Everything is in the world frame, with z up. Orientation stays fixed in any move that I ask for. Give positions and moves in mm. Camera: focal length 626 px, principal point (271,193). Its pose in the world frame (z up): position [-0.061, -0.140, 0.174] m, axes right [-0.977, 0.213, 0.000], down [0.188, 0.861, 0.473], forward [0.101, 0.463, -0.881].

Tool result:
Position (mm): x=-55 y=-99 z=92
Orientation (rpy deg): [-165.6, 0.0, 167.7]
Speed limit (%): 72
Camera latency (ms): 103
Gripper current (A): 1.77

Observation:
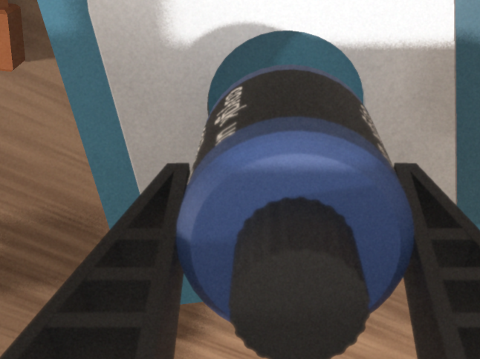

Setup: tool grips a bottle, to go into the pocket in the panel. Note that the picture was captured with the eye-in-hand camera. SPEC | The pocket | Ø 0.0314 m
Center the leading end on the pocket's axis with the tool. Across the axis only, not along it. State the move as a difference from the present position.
x=0 y=0 z=0
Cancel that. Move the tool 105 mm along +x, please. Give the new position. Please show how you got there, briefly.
Now at x=-55 y=-99 z=92
Move by x=105 y=0 z=0
x: -55 + 105 = 50
y: -99 + 0 = -99
z: 92 + 0 = 92
Answer: x=50 y=-99 z=92
